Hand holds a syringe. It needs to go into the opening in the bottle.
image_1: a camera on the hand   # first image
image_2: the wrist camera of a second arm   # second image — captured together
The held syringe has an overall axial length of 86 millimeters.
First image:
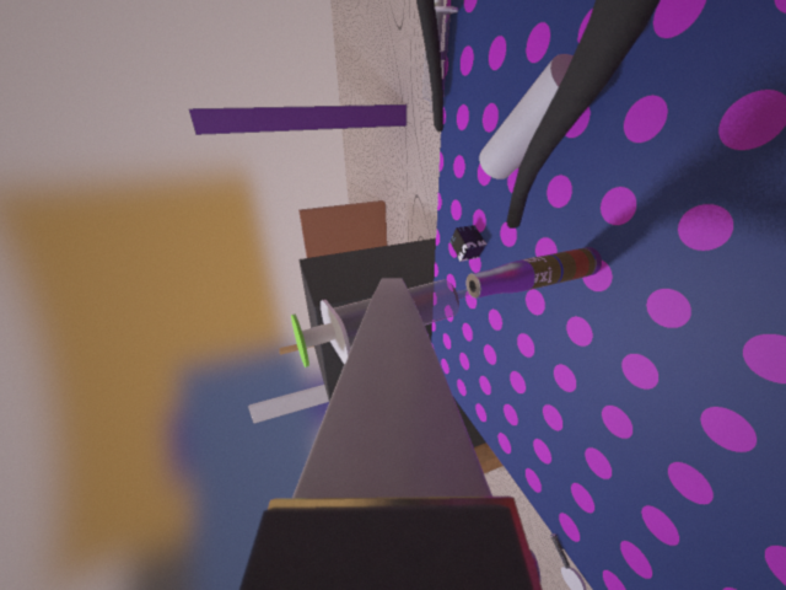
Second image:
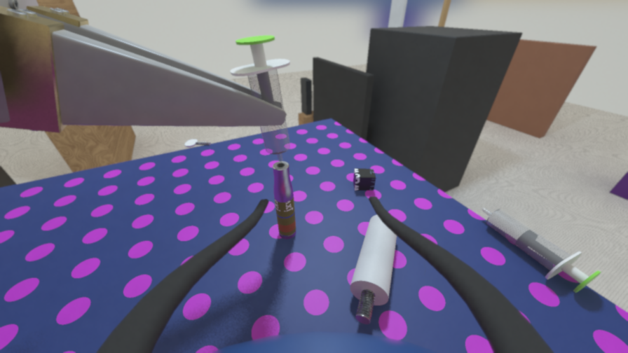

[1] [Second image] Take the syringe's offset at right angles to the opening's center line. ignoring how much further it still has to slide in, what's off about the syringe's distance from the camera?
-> it's too far
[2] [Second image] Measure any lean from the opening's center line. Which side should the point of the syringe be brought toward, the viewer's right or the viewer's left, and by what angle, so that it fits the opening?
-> The viewer's left, 5°
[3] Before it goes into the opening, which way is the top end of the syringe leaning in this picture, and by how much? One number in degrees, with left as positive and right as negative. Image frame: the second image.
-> 5°
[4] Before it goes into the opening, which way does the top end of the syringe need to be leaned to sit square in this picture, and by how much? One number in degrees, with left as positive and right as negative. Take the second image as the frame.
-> -5°
